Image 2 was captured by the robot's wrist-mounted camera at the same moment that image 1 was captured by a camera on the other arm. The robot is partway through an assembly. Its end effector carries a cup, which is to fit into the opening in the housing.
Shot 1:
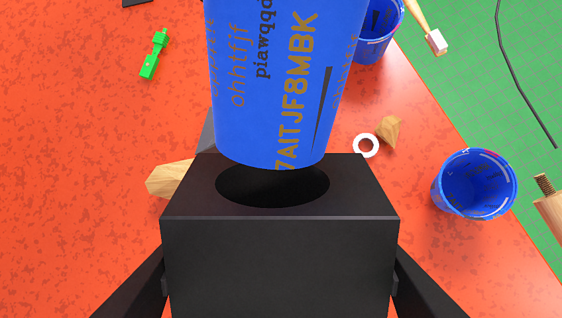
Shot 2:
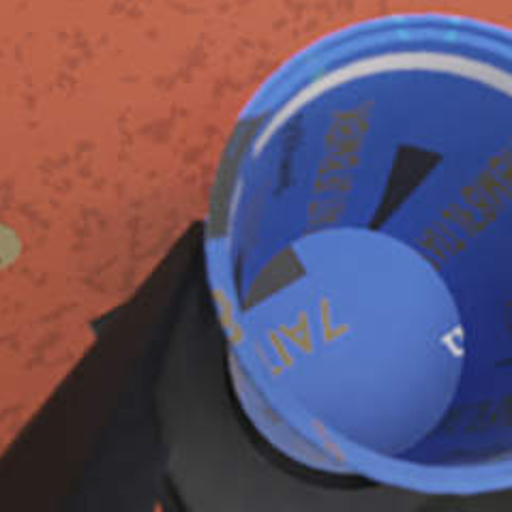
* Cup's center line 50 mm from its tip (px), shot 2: (420,264)
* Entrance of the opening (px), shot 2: (348,356)
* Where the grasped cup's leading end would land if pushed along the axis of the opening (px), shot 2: (345,359)
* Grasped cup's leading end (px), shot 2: (350,342)

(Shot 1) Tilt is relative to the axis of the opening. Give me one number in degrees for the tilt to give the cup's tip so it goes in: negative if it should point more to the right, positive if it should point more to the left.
-6°
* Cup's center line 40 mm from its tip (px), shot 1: (282,29)
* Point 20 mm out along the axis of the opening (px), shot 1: (272,129)
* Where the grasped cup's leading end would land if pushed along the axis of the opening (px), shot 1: (270,180)
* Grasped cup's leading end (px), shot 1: (270,144)
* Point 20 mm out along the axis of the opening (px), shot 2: (355,332)
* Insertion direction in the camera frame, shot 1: [0.00, 0.93, 0.36]
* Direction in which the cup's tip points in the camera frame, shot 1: [-0.10, 0.90, 0.42]
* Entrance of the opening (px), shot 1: (272,180)

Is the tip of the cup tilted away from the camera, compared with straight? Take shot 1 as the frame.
Yes

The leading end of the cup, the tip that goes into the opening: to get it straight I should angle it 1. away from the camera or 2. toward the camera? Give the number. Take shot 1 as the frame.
2

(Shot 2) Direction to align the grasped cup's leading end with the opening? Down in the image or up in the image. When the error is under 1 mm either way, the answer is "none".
none

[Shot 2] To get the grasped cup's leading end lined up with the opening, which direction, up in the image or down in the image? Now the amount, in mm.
Up, 0.5 mm
